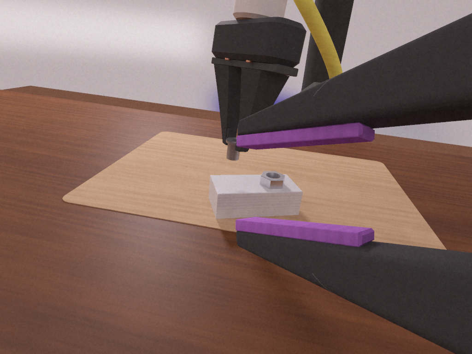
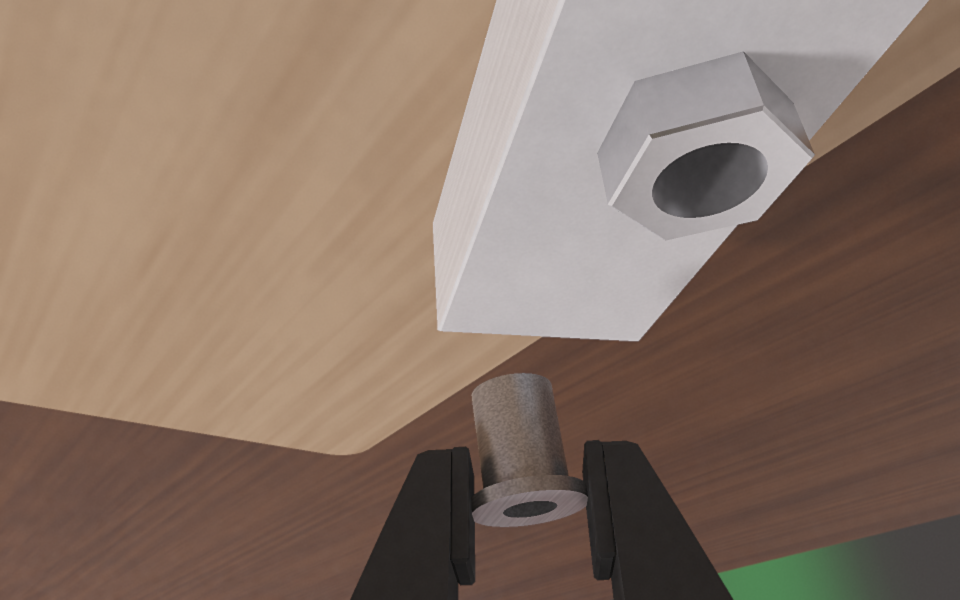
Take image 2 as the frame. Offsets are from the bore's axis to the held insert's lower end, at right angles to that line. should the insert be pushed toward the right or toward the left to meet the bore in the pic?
toward the right
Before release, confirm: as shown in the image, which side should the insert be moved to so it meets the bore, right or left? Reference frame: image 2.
Right
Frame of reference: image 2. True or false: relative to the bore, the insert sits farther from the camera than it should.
True
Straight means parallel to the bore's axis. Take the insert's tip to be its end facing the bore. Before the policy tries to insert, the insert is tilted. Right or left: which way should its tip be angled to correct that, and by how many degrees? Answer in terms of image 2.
Right, 3 degrees
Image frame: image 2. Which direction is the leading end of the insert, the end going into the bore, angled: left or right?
left
